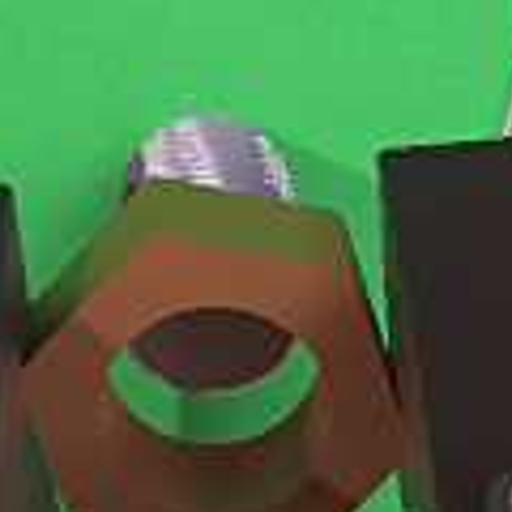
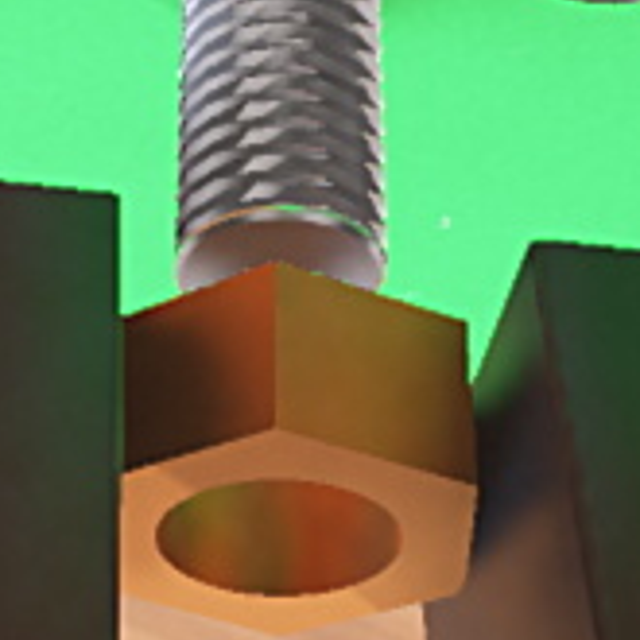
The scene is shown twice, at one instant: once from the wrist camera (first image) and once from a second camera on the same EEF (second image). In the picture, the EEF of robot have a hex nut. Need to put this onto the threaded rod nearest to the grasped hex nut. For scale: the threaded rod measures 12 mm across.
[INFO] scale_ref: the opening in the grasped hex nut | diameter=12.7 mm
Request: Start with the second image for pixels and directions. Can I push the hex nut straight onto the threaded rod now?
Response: Yes. It's lined up and straight, so slide it straight on.

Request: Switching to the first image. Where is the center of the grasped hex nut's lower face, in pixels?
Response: x=212, y=344

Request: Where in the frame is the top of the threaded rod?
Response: x=210, y=308

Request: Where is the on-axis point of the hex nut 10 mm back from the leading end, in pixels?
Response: x=214, y=413

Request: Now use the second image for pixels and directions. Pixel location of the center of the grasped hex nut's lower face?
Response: x=277, y=376

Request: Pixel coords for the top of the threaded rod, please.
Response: x=278, y=277

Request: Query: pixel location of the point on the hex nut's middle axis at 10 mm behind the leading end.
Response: x=277, y=537

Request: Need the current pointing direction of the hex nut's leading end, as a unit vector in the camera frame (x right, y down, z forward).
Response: [0.12, -0.85, 0.51]

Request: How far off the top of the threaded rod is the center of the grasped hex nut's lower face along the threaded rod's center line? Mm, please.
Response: 6.4 mm

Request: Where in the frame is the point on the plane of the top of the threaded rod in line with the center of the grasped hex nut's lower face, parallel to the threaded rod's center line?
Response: x=278, y=280

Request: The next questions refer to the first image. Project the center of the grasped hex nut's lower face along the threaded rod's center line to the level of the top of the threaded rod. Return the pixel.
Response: x=210, y=304
